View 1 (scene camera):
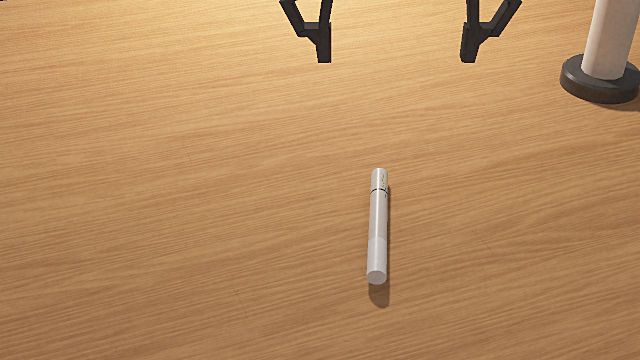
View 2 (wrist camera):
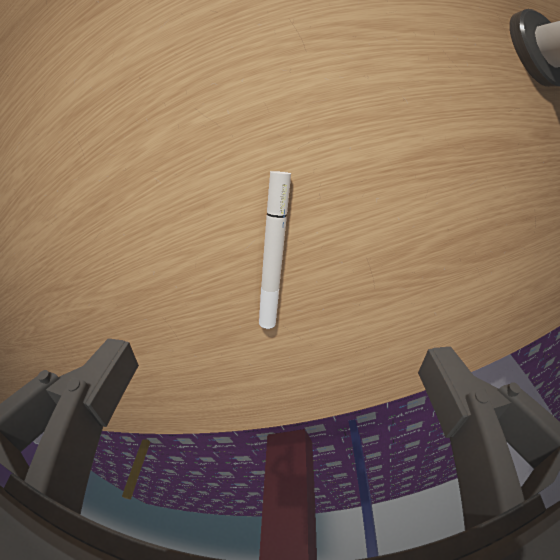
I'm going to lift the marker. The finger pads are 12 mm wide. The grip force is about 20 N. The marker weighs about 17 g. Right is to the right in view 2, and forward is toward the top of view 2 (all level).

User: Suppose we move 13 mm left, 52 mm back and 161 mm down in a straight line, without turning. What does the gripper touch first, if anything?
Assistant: The table
